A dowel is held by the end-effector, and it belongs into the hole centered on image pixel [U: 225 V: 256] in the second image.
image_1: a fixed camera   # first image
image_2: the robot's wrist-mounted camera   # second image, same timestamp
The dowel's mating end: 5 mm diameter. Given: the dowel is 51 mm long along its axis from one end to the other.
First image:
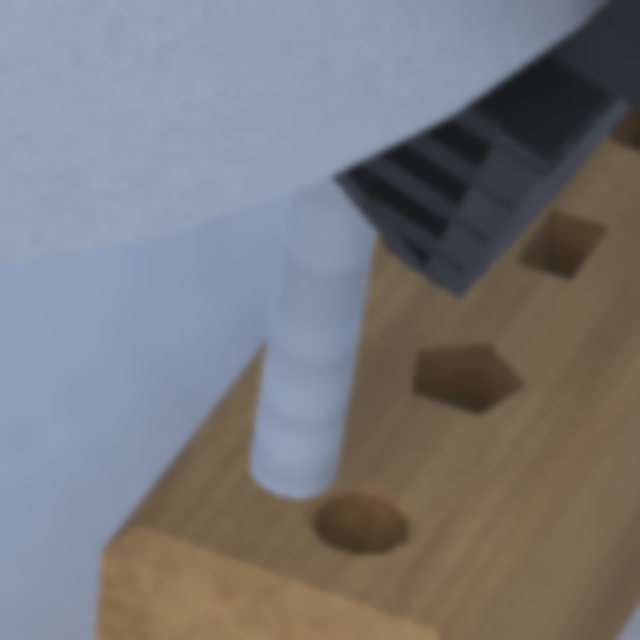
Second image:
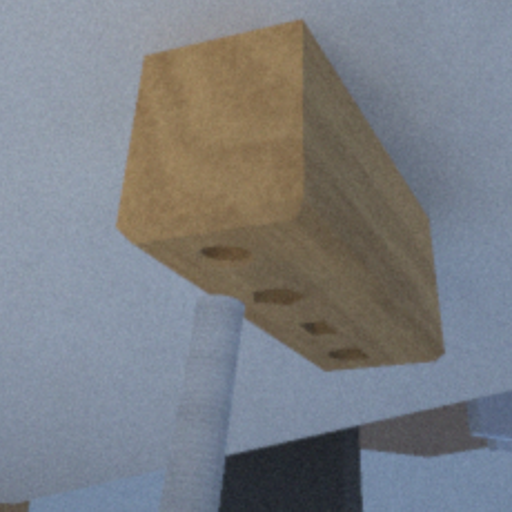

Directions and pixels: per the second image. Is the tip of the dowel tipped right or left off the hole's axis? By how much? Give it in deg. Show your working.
Tip at (220,303)
10 mm back along its center line: (202,417)
If it were straight, that would be at (212,419)
The difference has a component of 9.8 px left
At about 11.0 px/mm, that's 9.8 / 11.0 = 0.9 mm
Its tail end leans asin(0.9 / 10) = 5° that way, so its tip points right
Answer: 5° right

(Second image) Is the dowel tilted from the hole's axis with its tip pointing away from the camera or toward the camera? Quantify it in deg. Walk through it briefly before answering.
Tip at (220,303)
10 mm back along its center line: (202,417)
If it were straight, that would be at (212,419)
The difference has a component of 0.7 px toward the camera
At about 2.06 px/mm, that's 0.7 / 2.06 = 0.3 mm
Its tail end leans asin(0.3 / 10) = 2° that way, so its tip points away from the camera
Answer: 2° away

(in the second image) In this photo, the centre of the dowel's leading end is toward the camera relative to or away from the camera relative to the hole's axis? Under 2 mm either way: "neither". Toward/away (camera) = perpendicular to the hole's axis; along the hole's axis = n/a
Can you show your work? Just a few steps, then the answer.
The second image: tip at (220,303), hole at (225,256)
The first image: tip at (293,466), hole at (362,518)
Let g be the gap along the axis, d the offset away from the second image's camera, and s the offset to the right in the second image
s ≈ -0.2 mm
In the second image it looks 4.4 mm out along the axis: 0.94 g + 0.33 d = 4.4
In the first image it looks -4.3 mm across the axis (right is positive): 0.73 d - 0.69 s = -4.3
Solving: g = 6.8 mm, d = -6.1 mm
Answer: Toward
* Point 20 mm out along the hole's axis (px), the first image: (394,246)
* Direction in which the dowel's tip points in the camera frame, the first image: [-0.03, 0.70, 0.72]
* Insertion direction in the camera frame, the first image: [-0.01, 0.76, 0.65]
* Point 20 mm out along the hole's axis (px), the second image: (211,470)
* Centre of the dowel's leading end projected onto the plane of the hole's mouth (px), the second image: (224,236)
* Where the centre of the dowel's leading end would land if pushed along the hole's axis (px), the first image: (283,556)
